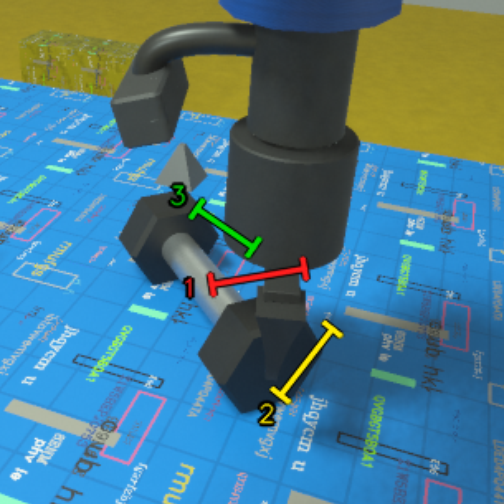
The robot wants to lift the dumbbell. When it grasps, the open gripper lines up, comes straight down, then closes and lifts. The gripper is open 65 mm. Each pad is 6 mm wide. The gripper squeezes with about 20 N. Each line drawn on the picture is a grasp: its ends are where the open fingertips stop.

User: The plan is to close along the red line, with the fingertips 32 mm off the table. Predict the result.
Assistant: A finger hits the dumbbell on the way in.
